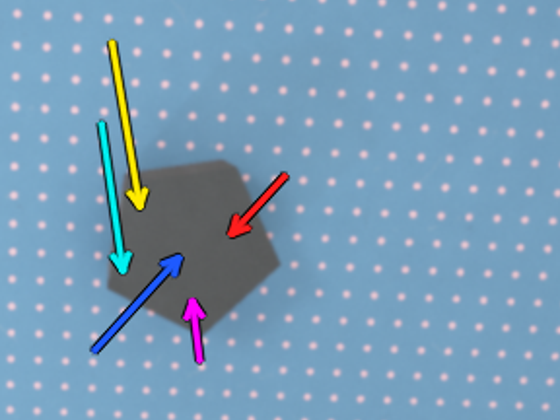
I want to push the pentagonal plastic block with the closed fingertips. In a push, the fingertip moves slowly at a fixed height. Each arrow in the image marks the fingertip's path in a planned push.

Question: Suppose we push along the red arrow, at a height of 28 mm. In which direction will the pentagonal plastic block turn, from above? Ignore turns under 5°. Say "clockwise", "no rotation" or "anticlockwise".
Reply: clockwise
